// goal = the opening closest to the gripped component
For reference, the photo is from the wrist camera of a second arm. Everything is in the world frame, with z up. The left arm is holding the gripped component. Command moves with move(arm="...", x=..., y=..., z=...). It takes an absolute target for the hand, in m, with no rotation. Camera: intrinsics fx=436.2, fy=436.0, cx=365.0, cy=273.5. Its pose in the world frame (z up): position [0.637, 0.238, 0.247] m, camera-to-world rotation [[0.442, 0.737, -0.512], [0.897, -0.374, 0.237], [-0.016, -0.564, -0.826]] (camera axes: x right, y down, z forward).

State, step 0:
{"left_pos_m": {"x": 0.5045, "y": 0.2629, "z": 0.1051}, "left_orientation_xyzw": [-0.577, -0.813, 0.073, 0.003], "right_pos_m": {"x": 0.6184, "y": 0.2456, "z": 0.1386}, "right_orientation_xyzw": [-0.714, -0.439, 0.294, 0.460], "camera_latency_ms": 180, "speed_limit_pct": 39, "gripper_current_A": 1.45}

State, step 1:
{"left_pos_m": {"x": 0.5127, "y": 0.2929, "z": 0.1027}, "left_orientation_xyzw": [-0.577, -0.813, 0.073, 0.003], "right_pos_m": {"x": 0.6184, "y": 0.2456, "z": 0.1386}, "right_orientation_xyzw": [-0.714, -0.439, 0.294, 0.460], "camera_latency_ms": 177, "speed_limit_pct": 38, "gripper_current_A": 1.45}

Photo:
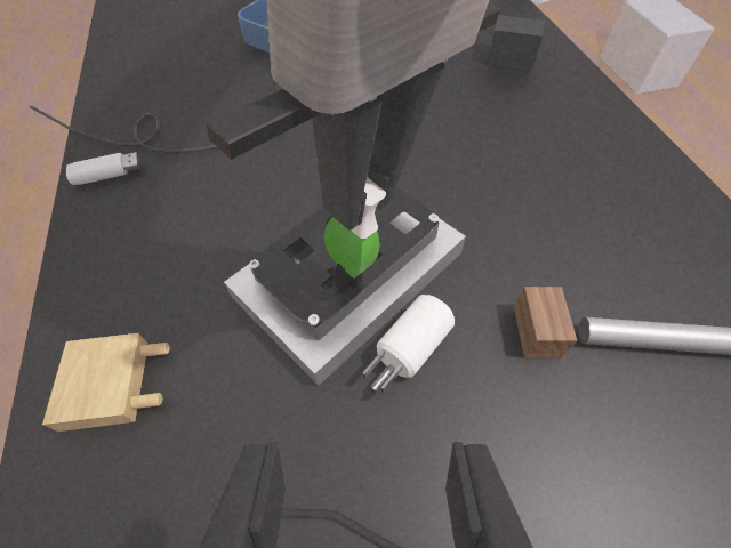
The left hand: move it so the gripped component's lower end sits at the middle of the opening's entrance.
move(arm="left", x=0.5077, y=0.2877, z=0.1007)
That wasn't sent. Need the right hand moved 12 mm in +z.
move(arm="right", x=0.6184, y=0.2456, z=0.1506)
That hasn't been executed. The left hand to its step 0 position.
move(arm="left", x=0.5045, y=0.2629, z=0.1051)
